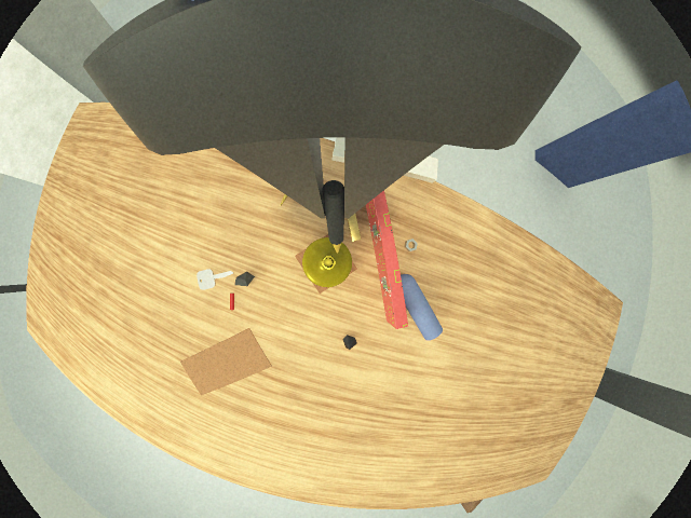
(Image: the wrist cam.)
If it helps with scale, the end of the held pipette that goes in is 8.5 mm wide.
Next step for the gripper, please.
Swing the held pipette's rear end 5° right and 16° toward the bottom of the picture, pivoting on its leading end. Shift the held pipette 6.6 mm left and 8.4 mm toward the bottom of the picture. Then guide it straight in.

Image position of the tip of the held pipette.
(337, 252)

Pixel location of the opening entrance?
(328, 262)

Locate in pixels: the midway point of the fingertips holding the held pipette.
(334, 213)

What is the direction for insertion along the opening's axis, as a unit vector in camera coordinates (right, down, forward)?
[-0.10, 0.02, 1.00]

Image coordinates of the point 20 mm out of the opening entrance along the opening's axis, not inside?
(329, 262)

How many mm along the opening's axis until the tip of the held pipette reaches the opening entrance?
Hard to tell from nearly end-on: probably 3 to 27 mm. A side view would help.

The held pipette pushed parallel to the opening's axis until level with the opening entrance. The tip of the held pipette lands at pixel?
(335, 253)

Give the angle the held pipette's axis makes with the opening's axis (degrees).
17
